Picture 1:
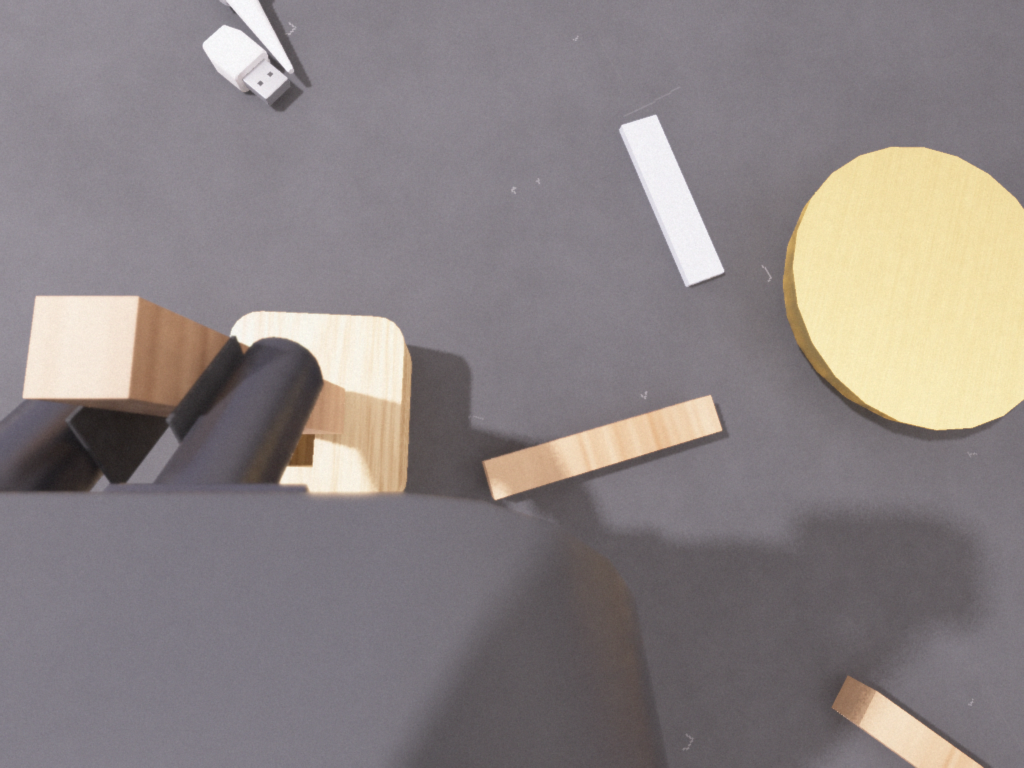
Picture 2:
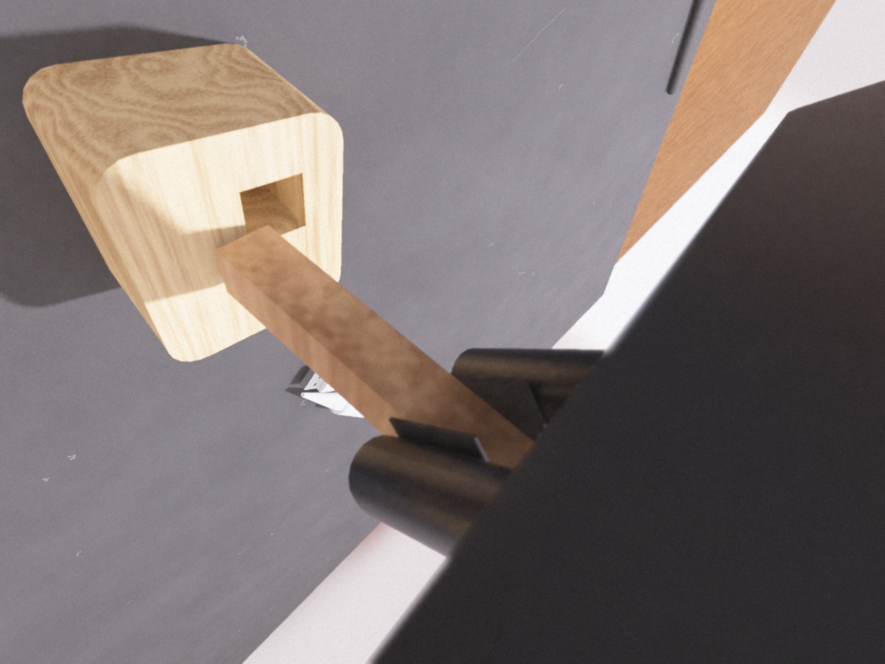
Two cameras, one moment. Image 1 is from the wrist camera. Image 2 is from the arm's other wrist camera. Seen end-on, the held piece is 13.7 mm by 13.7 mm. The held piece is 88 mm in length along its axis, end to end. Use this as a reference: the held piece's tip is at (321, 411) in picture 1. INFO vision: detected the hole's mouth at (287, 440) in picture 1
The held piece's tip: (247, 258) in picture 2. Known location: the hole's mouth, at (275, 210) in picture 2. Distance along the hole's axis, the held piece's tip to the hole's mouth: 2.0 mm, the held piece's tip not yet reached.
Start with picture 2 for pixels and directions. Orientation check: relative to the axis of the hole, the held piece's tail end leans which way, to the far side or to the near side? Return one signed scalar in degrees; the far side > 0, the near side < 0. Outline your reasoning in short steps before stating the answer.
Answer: If it were straight, the held piece would be seen about 47° from end-on
It's seen about 50° from end-on
Its tail end leans 50 - 47 = 3° to the far side, so its tip points to the near side
Final answer: 3

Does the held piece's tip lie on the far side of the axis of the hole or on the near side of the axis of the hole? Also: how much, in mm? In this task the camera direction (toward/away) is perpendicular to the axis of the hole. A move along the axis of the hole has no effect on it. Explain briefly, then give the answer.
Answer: Picture 2: tip at (247, 258), hole at (275, 210)
Picture 1: tip at (321, 411), hole at (287, 440)
Let g be the gap along the axis, d the offset away from picture 2's camera, and s the offset to the right in picture 2
s ≈ -12.7 mm
In picture 2 it looks 3.4 mm out along the axis: 0.71 g + 0.7 d + 0.05 s = 3.4
In picture 1 it looks -9.8 mm across the axis (down is positive): -0.86 d + 0.52 s = -9.8
Solving: g = 2.0 mm, d = 3.7 mm
Final answer: Far side, 3.7 mm

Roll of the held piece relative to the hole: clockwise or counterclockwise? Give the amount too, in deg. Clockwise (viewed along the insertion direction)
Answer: Counterclockwise, 1°

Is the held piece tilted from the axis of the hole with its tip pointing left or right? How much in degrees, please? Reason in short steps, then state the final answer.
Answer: Tip at (247, 258)
50 mm back along its center line: (400, 391)
If it were straight, that would be at (379, 407)
The difference has a component of 25.0 px right
At about 4.98 px/mm, that's 25.0 / 4.98 = 5.0 mm
Its tail end leans asin(5.0 / 50) = 6° that way, so its tip points left
Final answer: Left, 6°
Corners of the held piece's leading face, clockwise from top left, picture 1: (300, 388), (345, 388), (343, 434), (297, 434)
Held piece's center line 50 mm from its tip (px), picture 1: (233, 387)
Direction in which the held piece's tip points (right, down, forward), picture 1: [0.00, 0.14, 0.99]
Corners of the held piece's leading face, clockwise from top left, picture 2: (214, 250), (267, 224), (274, 266), (226, 292)
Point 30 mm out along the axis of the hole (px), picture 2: (353, 289)
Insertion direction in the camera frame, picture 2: [-0.68, -0.65, 0.34]
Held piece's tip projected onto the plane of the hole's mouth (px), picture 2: (242, 254)
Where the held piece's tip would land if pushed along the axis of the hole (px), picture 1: (323, 411)
